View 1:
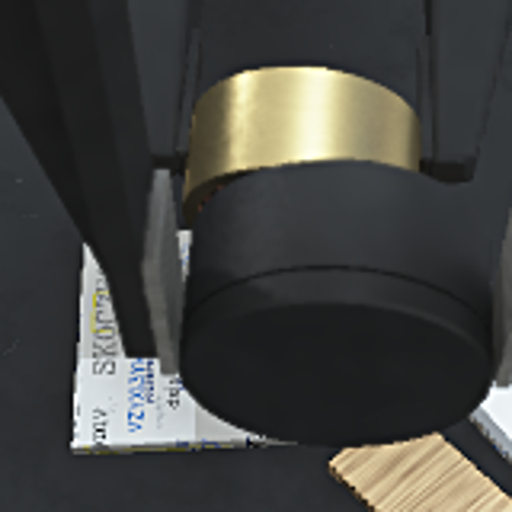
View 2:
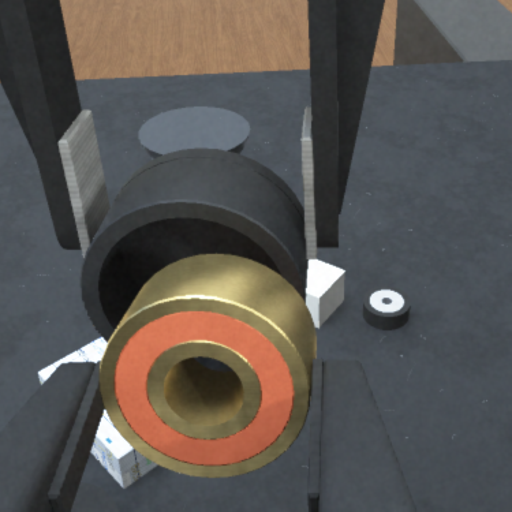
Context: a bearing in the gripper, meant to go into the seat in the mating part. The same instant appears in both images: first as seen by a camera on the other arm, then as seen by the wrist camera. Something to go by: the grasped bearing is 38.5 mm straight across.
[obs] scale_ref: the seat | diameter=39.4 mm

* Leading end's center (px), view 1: (299, 221)
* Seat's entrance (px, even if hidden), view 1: (339, 248)
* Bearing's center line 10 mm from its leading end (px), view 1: (303, 167)
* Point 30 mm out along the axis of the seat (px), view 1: (345, 99)
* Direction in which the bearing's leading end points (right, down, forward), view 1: [-0.08, 0.94, -0.34]
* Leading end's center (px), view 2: (222, 340)
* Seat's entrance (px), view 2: (193, 298)
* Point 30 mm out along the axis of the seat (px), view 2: (161, 404)
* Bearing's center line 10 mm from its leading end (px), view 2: (212, 368)
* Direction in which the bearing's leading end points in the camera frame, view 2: [0.05, -0.33, 0.94]
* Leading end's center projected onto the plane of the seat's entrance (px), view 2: (227, 315)
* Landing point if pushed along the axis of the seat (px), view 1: (296, 262)
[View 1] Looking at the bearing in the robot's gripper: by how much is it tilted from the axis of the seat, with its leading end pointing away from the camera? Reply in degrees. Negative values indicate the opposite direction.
9
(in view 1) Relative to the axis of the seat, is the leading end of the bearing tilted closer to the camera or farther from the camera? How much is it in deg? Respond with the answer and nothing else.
9 degrees farther
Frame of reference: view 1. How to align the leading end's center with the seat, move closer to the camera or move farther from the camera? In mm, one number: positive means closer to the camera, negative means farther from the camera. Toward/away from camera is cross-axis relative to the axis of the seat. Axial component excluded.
5
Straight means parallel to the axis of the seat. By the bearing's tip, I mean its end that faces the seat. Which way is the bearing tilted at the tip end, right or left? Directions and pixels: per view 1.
Left
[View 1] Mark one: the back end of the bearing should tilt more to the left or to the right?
left
